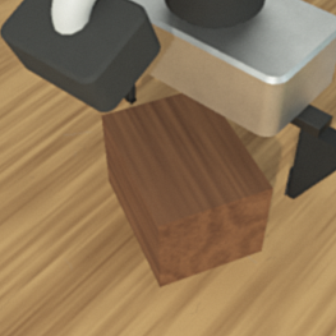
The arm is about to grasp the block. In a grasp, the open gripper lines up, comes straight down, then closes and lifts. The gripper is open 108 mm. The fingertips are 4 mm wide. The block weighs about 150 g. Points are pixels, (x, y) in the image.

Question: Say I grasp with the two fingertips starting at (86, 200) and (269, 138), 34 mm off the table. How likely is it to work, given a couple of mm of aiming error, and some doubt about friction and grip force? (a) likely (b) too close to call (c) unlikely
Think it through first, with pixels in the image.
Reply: Way in: clear.
The fingers overlap it by 19 mm from their tips.
Width at the pads: 59 mm
Once gripped, the pads press on it head-on.
Weight: about 150 g
Center of mass: (182, 184), 5 mm horizontally from the middle of where it's gripped
The pads can hold that.
Answer: a
